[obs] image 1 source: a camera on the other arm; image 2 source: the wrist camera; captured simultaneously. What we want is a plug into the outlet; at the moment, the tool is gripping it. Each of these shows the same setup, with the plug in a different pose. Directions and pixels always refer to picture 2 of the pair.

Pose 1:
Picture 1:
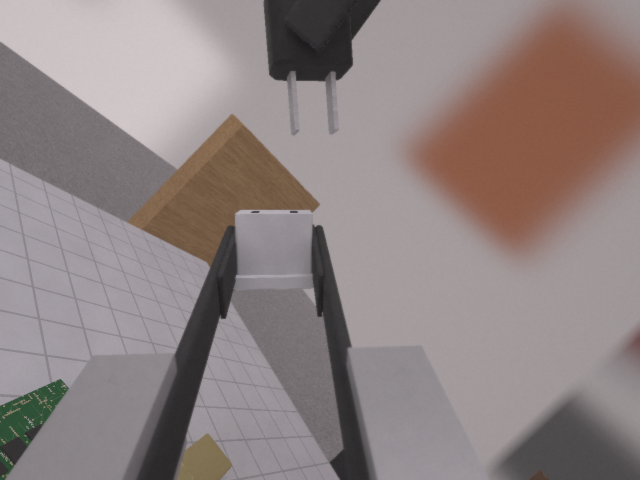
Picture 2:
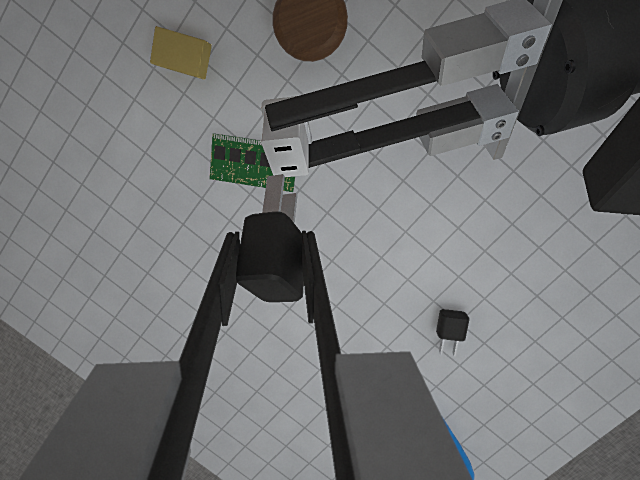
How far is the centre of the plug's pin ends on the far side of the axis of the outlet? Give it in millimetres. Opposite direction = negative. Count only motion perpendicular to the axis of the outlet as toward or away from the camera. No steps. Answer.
-13.4
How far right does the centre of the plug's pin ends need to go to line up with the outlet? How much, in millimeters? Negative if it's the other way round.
0.7
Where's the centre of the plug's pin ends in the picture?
(283, 185)
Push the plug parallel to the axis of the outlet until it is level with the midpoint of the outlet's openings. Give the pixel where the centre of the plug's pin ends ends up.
(285, 136)

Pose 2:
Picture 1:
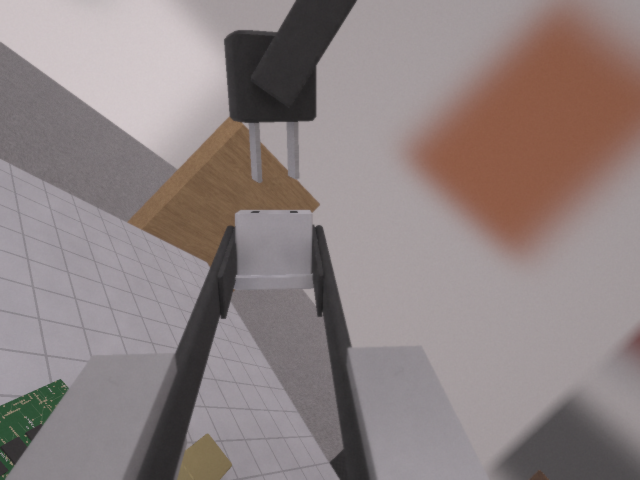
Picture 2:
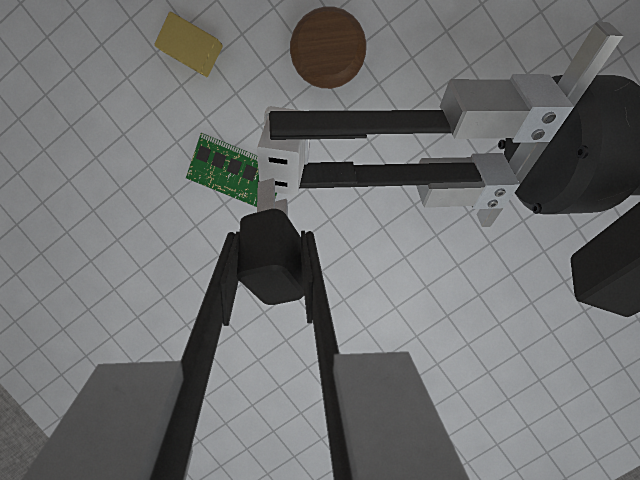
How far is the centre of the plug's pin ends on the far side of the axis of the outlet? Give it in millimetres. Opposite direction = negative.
-0.5
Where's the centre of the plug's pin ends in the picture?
(273, 191)
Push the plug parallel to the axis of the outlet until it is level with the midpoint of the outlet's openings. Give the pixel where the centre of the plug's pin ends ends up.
(278, 171)

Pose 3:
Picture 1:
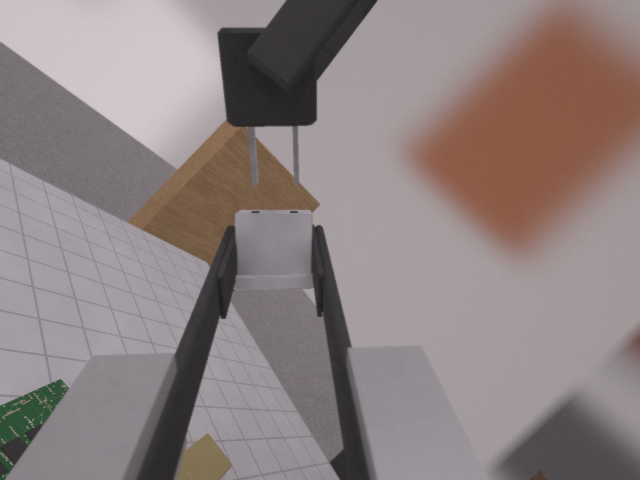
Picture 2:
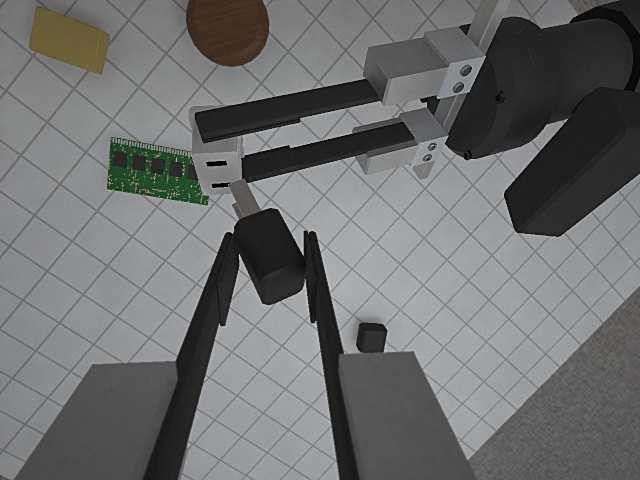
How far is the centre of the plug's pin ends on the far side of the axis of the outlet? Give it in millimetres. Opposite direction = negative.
-1.5
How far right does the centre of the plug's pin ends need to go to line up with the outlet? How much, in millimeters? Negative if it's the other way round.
-6.7
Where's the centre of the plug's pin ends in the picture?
(237, 192)
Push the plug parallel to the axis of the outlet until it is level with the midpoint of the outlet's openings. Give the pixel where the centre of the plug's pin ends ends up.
(236, 172)
